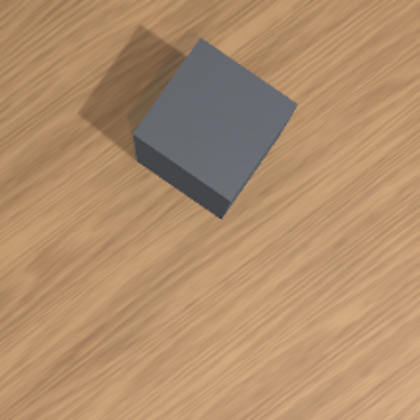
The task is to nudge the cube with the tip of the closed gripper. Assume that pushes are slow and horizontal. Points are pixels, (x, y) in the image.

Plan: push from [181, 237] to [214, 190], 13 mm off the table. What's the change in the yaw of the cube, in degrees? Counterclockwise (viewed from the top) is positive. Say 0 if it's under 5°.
16
